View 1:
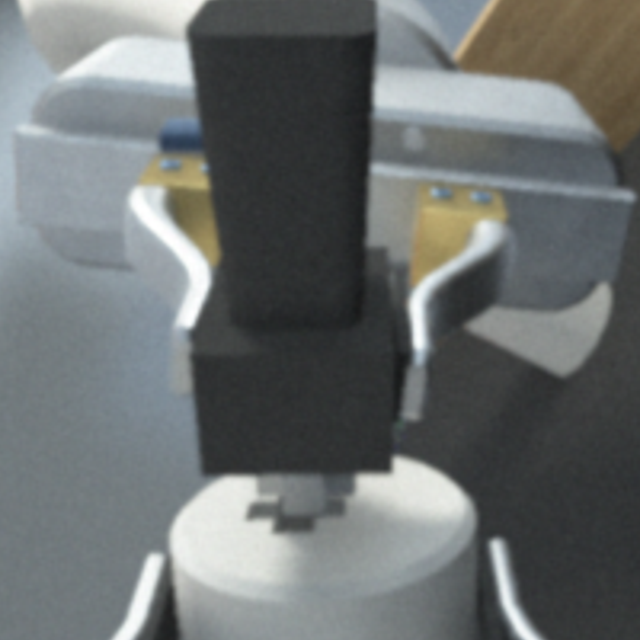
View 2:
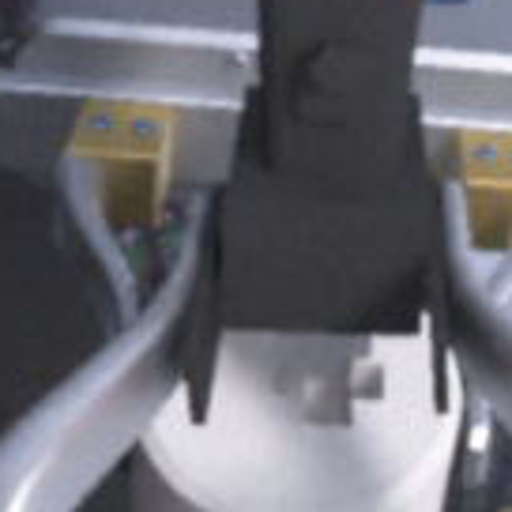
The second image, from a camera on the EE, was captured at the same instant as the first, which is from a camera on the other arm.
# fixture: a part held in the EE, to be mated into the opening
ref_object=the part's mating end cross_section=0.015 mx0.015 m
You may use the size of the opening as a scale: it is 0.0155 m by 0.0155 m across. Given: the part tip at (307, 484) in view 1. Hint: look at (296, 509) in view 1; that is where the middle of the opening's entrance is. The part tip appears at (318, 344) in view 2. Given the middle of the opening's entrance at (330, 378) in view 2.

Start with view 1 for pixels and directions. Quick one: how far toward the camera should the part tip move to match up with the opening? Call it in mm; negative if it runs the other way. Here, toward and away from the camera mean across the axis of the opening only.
-2.0
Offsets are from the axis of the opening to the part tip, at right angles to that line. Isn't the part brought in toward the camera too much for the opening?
Yes
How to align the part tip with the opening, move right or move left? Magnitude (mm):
Left, 2.0 mm
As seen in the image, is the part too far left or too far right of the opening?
Too far right
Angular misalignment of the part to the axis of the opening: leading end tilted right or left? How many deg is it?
Left, 1°
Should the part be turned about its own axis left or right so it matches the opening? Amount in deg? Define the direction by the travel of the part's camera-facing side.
0°
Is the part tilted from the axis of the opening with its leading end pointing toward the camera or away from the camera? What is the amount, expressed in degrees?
Away, 12°
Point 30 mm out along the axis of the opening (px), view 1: (283, 326)
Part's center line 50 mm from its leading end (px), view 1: (294, 179)
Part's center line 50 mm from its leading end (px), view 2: (338, 22)
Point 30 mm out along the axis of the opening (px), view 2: (349, 226)
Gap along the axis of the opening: 4.9 mm
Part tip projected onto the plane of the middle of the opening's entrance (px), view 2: (315, 367)
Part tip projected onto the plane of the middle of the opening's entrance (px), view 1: (309, 513)
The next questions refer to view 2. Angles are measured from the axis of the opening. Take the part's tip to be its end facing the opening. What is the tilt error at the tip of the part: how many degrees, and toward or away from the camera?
12° toward the camera
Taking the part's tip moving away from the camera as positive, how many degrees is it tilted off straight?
-12°
